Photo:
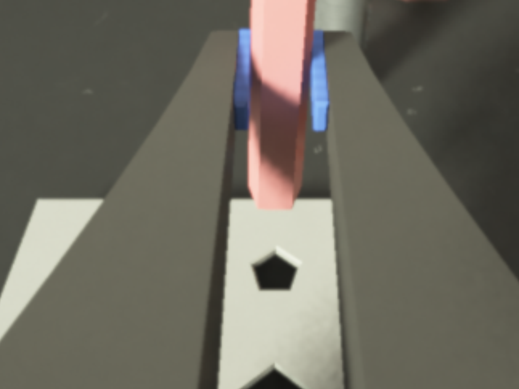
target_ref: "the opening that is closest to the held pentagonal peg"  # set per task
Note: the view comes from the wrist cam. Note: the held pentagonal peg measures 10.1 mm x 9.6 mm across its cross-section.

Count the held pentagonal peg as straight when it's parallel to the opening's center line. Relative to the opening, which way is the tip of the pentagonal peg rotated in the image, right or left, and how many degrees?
Left, 2 degrees

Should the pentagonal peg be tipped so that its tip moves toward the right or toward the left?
Its tip should move toward the right.

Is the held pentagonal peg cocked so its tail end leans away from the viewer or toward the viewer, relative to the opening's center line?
away
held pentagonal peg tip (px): (274, 191)
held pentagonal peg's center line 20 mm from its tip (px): (278, 110)
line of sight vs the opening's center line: 33°
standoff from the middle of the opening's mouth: 27 mm
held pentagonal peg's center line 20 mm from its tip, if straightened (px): (274, 115)
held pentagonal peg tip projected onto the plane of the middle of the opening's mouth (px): (275, 274)
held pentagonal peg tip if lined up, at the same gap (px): (275, 187)
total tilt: 4°
